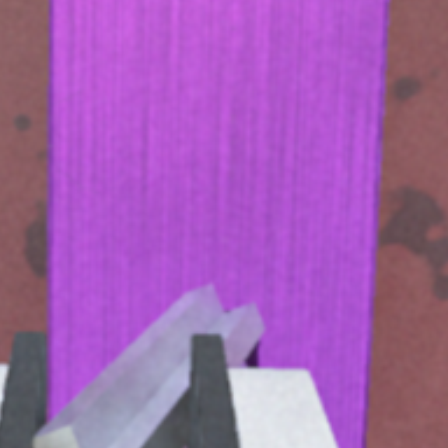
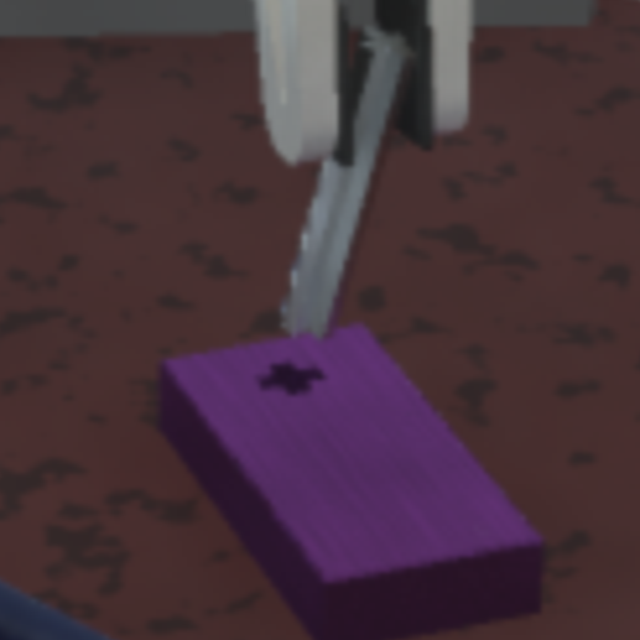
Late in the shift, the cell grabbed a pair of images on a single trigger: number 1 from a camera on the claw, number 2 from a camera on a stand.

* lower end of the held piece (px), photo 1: (216, 331)
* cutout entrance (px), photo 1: (210, 356)
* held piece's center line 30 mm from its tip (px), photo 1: (129, 436)
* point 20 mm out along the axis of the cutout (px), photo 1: (218, 442)
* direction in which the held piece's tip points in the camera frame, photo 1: [0.24, -0.11, 0.96]
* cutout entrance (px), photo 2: (290, 378)
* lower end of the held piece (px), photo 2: (307, 324)
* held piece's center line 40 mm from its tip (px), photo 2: (385, 53)
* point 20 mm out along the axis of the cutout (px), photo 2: (292, 244)
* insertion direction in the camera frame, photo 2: [0.09, 0.83, 0.56]
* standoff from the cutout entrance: 11.1 mm
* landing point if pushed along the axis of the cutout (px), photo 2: (306, 398)
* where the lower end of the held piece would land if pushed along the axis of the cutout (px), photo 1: (212, 293)
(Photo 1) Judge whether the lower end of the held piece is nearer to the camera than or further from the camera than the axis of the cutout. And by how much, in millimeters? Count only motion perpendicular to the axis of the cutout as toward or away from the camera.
nearer, 5.9 mm
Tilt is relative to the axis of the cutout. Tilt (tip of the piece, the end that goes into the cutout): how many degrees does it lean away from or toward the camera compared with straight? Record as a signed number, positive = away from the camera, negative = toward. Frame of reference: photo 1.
7°
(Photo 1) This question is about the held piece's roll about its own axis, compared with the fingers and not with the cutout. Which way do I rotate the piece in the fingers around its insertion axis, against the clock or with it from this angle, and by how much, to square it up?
With the clock, 24°
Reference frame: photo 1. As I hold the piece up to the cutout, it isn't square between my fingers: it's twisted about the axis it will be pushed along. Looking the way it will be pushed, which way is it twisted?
Counterclockwise
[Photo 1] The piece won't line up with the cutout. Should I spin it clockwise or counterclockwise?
Spin it 25° clockwise.
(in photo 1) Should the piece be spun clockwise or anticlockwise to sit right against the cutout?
clockwise
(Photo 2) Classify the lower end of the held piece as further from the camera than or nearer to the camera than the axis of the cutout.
nearer
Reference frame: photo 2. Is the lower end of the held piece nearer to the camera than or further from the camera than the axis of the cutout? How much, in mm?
nearer, 5.5 mm
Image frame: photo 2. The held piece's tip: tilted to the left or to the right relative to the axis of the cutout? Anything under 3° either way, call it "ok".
left
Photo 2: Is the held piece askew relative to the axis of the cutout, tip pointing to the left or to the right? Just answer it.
left
